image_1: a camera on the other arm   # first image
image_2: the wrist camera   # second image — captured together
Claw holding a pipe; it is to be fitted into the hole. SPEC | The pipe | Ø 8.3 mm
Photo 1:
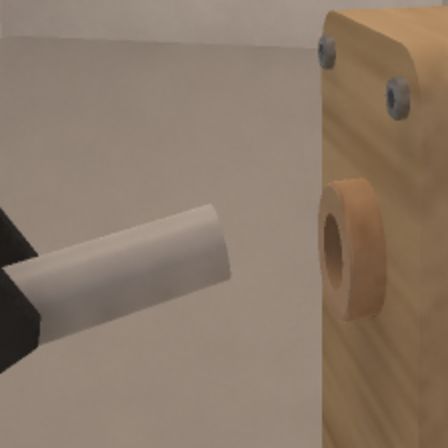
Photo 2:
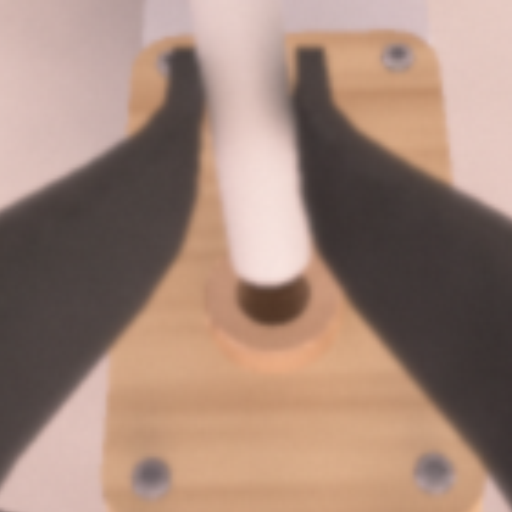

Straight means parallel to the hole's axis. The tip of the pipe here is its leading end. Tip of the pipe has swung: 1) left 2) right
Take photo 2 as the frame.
2
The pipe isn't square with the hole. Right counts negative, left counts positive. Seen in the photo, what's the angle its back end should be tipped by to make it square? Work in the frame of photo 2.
-3°
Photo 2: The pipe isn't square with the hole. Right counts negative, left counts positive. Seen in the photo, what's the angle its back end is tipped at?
3°
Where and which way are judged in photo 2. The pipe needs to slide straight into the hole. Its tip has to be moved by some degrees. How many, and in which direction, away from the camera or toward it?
10 degrees, away from the camera.
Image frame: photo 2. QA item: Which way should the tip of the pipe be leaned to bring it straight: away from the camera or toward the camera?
The tip should be leaned 10° away from the camera.
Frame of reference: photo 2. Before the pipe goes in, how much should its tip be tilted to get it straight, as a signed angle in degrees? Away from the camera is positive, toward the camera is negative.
+10°
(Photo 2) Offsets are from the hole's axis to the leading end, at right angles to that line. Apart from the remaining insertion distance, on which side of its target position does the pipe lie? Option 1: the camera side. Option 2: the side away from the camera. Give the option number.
1
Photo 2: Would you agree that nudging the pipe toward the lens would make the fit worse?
Yes
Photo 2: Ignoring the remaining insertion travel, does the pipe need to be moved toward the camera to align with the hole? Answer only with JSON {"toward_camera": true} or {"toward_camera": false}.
{"toward_camera": false}
